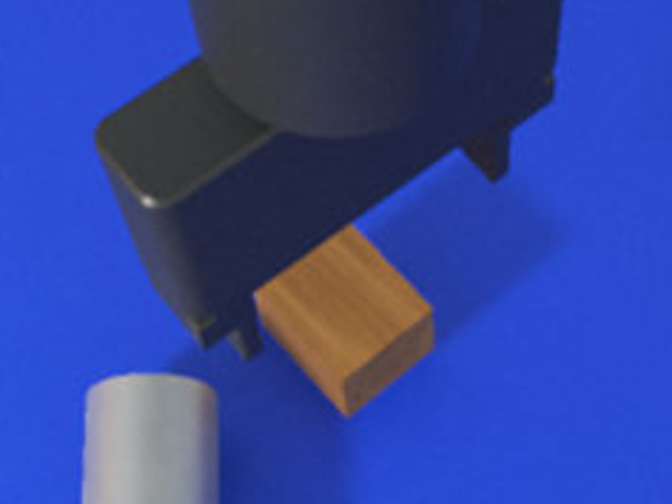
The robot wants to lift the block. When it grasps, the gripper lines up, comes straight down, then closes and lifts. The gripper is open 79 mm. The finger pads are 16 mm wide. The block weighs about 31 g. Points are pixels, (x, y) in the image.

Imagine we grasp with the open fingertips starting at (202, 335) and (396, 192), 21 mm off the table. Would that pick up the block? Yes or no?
Yes
